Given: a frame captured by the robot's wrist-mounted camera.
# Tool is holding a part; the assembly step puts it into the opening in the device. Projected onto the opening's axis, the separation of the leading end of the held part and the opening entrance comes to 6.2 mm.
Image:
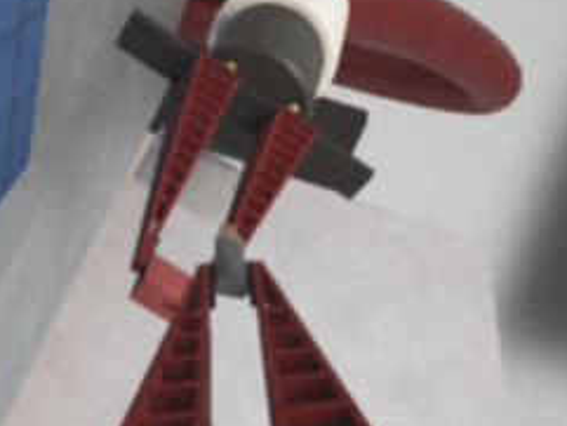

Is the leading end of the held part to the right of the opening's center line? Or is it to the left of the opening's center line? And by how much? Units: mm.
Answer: right, 11.5 mm
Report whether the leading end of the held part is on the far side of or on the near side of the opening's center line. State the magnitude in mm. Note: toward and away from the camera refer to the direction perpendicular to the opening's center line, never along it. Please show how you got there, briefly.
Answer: Leading end at (228,228), opening at (168,306)
Gap along the axis ≈ 6.2 mm
Pushed straight in, it lands at (229,220)
Its miss has a component of 97.8 px to the near side
Scale that way ≈ 3.07 px/mm
Offset = 97.8 / 3.07 = 31.9 mm
So: near side, 31.9 mm
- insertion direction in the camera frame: [0.05, -0.36, 0.93]
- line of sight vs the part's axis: 22 degrees
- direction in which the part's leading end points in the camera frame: [-0.04, -0.34, 0.94]
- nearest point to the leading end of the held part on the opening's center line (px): (165,316)
